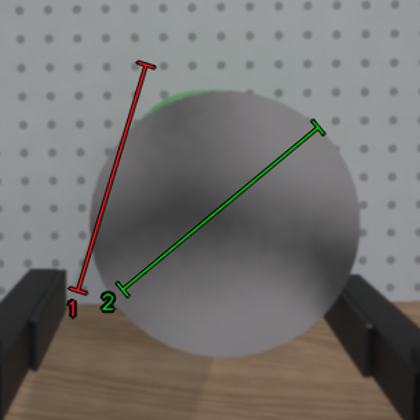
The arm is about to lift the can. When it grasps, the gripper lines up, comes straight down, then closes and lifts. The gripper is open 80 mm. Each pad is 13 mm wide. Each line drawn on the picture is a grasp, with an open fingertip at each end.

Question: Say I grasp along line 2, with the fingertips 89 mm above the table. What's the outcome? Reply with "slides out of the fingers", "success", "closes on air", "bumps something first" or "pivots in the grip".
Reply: success
